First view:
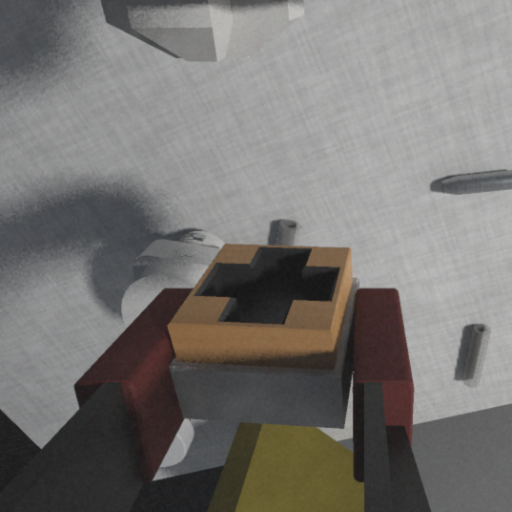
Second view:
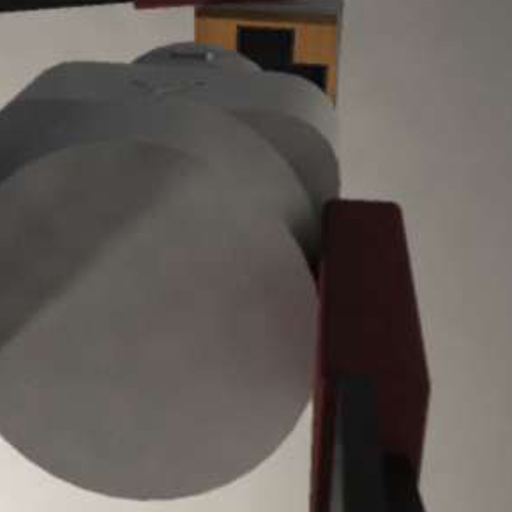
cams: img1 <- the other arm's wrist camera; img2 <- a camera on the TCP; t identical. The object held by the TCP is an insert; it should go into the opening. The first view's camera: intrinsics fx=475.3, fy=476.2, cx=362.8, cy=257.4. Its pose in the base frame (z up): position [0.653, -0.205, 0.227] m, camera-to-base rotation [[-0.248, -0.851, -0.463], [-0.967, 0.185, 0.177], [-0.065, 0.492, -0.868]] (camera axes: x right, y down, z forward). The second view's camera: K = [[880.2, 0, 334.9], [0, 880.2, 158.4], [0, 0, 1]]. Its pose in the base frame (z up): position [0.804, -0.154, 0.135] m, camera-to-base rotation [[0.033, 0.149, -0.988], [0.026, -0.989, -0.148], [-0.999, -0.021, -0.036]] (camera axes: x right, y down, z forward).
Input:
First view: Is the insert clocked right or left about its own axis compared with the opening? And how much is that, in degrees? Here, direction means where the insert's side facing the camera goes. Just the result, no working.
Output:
0.0°
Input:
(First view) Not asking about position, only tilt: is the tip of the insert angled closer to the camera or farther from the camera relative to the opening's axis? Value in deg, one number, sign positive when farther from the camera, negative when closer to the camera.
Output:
0.3
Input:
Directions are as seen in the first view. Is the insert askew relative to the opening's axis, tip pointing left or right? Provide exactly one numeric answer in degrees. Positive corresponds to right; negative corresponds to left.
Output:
0.1
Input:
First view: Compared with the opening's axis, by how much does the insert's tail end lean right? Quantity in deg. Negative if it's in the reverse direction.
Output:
-0.1
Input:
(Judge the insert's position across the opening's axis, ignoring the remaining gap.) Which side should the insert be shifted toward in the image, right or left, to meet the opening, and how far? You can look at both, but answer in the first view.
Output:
Right, 3.3 mm
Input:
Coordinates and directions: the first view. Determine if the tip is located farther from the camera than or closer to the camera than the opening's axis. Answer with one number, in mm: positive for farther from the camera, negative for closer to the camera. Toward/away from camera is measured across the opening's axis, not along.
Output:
-6.3
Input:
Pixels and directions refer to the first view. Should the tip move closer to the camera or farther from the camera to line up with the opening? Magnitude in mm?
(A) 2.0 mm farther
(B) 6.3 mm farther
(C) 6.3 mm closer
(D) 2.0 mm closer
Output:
B
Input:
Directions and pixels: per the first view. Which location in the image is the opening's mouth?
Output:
[270, 280]
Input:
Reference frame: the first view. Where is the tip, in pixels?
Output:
[216, 55]
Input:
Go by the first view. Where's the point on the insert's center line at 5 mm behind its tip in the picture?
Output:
[210, 17]
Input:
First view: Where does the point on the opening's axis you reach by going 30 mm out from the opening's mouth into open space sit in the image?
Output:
[250, 138]
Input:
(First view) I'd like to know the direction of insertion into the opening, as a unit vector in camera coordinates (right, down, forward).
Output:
[0.02, 0.86, 0.51]
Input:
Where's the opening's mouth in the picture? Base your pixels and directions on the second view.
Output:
[263, 88]
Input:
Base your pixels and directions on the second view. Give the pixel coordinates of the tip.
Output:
[204, 158]
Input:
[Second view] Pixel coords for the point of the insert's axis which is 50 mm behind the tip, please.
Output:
[145, 312]
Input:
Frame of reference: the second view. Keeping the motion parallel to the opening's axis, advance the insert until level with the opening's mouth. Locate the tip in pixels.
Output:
[231, 82]
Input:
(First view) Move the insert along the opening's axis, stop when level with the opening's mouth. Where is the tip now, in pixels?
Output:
[256, 300]
